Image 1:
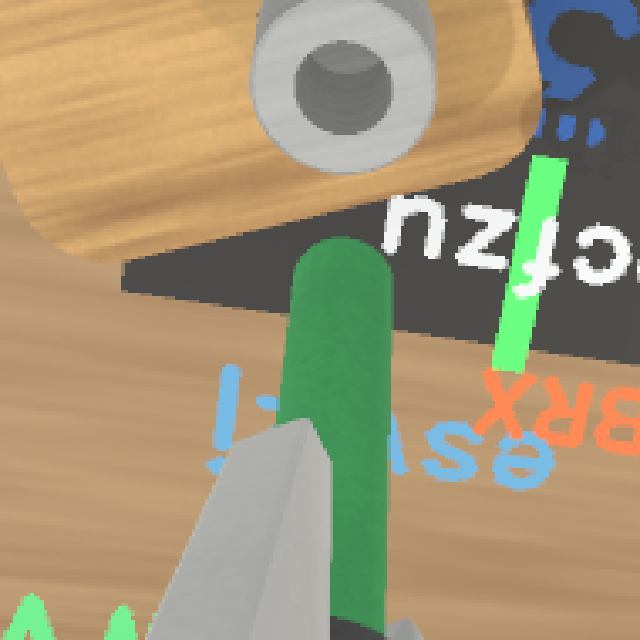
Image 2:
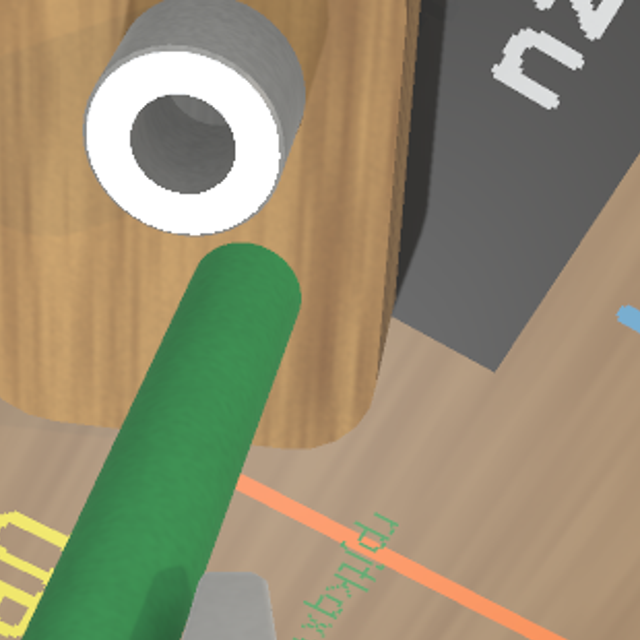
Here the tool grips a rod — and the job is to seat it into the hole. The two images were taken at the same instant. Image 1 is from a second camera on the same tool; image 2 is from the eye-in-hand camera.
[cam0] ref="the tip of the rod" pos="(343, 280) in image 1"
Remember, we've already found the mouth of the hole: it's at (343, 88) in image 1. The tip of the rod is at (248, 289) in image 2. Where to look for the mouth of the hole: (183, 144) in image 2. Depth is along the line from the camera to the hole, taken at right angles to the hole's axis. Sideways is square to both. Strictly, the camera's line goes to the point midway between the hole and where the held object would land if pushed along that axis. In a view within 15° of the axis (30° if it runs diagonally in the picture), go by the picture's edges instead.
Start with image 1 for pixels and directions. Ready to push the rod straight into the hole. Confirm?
No. Shift the rod 0.8 mm left and 9.1 mm toward the camera. Then slide it straight in.
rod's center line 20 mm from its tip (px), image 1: (335, 386)
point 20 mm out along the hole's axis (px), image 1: (339, 174)
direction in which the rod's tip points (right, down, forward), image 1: [-0.08, -0.54, 0.84]
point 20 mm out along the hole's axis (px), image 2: (137, 242)
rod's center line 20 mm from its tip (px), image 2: (197, 412)
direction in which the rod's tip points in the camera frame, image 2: [0.05, -0.55, 0.83]
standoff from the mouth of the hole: 21.2 mm
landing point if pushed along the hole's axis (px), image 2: (285, 182)
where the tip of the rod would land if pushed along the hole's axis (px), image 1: (347, 181)
